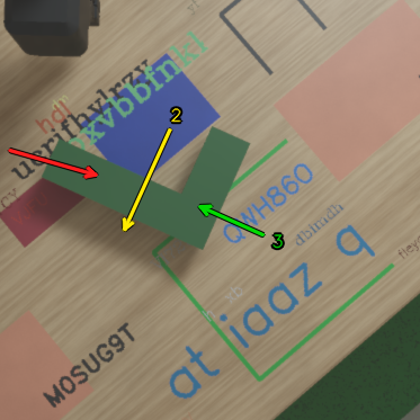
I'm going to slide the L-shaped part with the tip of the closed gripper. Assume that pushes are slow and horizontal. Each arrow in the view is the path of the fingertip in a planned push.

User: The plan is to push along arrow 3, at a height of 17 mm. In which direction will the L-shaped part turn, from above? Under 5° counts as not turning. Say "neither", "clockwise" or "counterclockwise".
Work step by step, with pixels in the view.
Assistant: The push goes from [262, 234] to [200, 206].
In the view, it goes mostly left.
The center of mass is at [156, 187].
The push's line passes through the center of mass.
Pushing left, through the center of mass, slides it with almost no turn.
Answer: neither
